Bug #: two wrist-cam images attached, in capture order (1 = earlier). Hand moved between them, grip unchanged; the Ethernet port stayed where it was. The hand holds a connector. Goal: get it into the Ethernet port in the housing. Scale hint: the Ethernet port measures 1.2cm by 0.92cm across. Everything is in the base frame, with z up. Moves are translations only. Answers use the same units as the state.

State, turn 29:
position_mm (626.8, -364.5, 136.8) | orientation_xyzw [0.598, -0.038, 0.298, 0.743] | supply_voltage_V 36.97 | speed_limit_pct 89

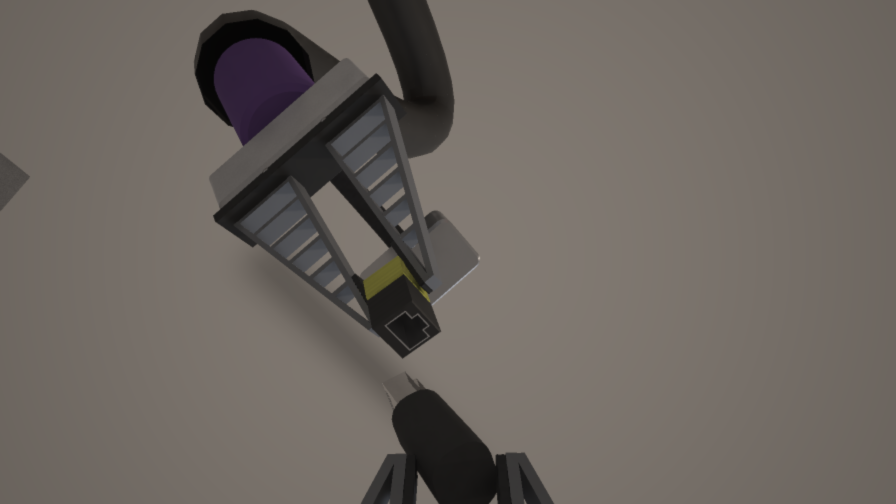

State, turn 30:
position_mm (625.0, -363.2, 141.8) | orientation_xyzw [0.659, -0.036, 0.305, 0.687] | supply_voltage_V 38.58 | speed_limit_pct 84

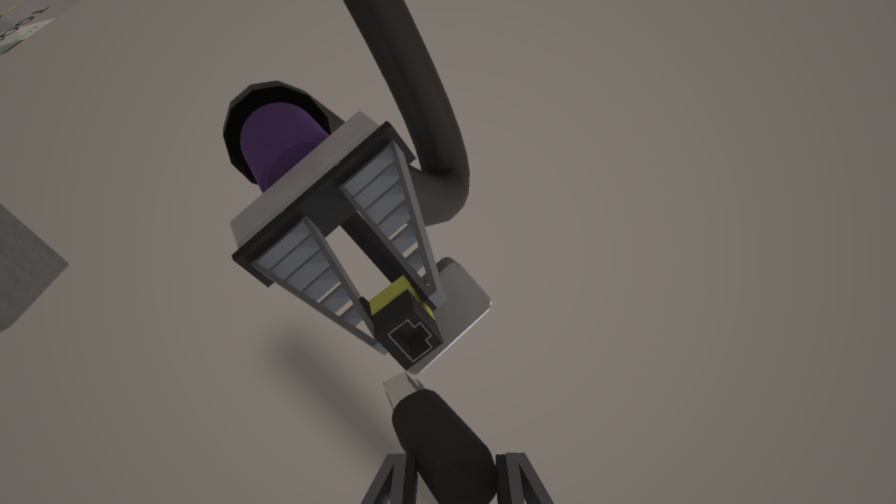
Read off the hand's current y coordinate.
-363.2
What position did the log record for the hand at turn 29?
(626.8, -364.5, 136.8)
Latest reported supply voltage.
38.58 V
